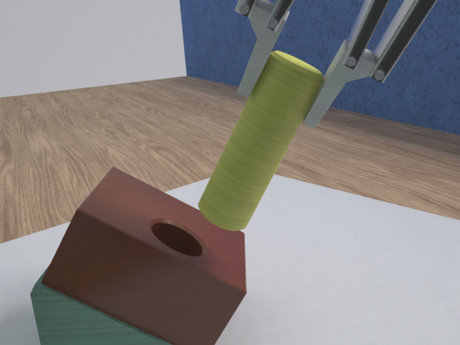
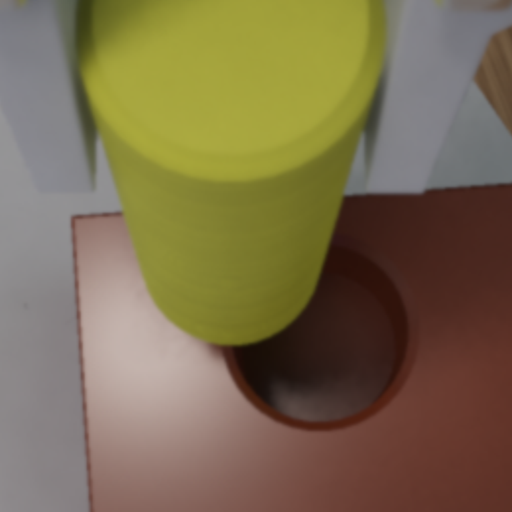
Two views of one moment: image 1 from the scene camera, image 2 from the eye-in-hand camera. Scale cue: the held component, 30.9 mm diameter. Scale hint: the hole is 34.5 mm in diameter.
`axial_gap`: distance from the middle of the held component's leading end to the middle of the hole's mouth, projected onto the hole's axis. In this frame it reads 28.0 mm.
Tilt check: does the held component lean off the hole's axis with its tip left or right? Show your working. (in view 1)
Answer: Tip at (221, 216)
50 mm back along its center line: (259, 141)
If it were straight, that would be at (264, 142)
The difference has a component of 5.0 px left
At about 1.83 px/mm, that's 5.0 / 1.83 = 2.7 mm
Its tail end leans asin(2.7 / 50) = 3° that way, so its tip points right
=> Right
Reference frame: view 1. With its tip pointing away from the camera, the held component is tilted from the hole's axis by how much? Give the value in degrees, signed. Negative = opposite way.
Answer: 5
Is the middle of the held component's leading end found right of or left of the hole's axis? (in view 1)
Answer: Right
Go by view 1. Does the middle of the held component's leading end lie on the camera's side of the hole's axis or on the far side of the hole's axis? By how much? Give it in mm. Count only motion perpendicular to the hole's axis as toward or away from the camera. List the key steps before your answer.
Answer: Tip at (221, 216), hole at (178, 236)
Gap along the axis ≈ 28.0 mm
Pushed straight in, it lands at (199, 255)
Its miss has a component of 6.4 px towards the camera
Scale that way ≈ 0.7 px/mm
Offset = 6.4 / 0.7 = 9.1 mm
=> 9.1 mm to the camera's side
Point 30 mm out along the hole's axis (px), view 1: (201, 195)
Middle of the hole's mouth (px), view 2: (319, 331)
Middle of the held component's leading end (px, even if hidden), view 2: (230, 258)
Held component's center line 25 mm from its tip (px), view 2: (230, 219)
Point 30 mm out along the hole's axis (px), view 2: (320, 315)
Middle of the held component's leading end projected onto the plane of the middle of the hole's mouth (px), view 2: (239, 279)
